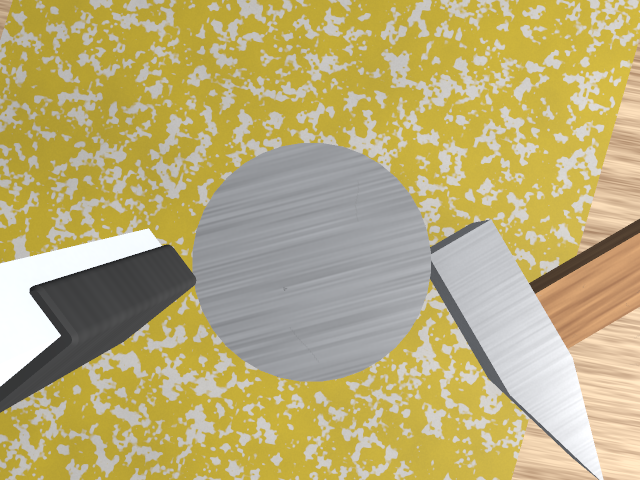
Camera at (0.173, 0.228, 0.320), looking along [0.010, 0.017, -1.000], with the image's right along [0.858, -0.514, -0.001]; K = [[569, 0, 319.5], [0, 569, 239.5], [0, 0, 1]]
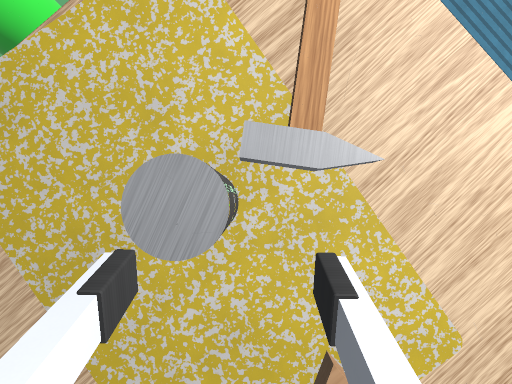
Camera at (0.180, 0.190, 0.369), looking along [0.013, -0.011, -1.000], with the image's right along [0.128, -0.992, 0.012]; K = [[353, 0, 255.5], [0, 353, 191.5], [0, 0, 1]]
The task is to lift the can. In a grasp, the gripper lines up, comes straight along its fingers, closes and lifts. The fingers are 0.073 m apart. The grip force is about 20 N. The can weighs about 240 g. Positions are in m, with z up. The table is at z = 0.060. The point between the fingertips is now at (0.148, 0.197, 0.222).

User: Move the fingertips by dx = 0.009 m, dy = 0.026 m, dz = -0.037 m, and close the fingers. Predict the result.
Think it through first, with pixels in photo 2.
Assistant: Open fingertips: (112, 232) and (253, 235)
Their height above the table: 0.125 m
Way in: clear.
The fingers overlap it by 0.011 m from their tips.
Width at the pads: 0.050 m
Once gripped, the pads press on it about 15° from head-on.
Weight: about 240 g
Center of mass: (196, 204)
The pads can hold that.
Answer: It's held firmly, and lifts cleanly.

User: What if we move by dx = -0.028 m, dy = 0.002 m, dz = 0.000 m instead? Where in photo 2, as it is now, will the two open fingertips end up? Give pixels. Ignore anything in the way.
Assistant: (122, 338) and (299, 341)

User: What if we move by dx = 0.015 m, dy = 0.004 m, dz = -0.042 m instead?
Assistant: (158, 225) and (295, 228)
